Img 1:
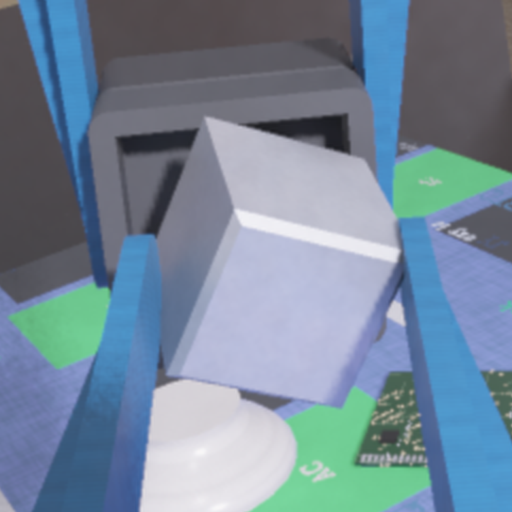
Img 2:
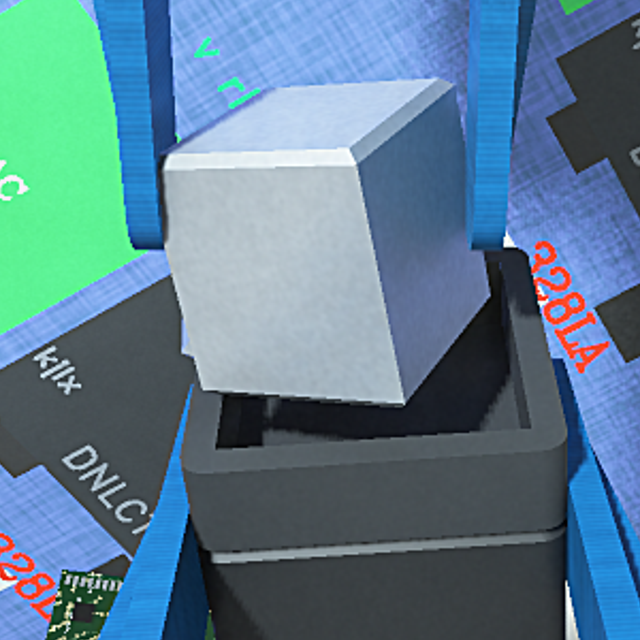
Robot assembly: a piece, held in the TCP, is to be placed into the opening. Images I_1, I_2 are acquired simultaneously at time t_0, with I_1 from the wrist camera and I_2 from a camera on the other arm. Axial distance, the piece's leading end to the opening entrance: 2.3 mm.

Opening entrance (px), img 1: (242, 233)
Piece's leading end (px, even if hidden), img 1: (253, 208)
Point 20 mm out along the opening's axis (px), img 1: (252, 315)
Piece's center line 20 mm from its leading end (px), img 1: (291, 316)
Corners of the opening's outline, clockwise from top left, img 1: (115, 136), (348, 113), (362, 323), (141, 348)
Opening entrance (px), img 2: (371, 346)
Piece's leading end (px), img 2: (353, 350)
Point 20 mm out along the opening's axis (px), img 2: (352, 139)
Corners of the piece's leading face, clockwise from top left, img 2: (220, 394), (313, 304), (478, 309), (401, 407)
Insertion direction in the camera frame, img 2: [0.07, 0.86, 0.50]
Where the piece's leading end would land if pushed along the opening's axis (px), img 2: (355, 372)
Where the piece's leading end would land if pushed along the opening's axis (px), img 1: (252, 200)
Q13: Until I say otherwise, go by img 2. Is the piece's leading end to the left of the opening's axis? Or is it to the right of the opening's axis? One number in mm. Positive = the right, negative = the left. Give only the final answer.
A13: -1.6
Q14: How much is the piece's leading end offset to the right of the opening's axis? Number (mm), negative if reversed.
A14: -1.6
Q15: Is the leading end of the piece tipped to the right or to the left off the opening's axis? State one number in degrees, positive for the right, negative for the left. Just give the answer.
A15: 6
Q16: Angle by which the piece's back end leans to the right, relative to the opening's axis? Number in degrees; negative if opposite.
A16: -6
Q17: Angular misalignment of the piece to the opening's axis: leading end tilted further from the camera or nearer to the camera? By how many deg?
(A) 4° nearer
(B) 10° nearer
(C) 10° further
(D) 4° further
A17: B
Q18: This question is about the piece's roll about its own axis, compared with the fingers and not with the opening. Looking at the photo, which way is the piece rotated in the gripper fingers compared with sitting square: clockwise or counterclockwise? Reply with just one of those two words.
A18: clockwise
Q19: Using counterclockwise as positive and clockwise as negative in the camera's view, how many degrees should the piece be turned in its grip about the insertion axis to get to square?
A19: +26°
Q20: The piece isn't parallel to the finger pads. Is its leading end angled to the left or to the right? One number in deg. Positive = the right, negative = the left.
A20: 11
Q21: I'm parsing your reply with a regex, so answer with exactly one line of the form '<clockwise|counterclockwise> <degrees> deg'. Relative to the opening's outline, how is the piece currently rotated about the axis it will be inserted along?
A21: clockwise 25 deg
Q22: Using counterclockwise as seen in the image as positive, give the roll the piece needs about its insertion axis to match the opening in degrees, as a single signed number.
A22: 25
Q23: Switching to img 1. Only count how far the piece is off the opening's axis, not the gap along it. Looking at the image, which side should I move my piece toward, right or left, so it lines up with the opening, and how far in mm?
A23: Left, 1.5 mm
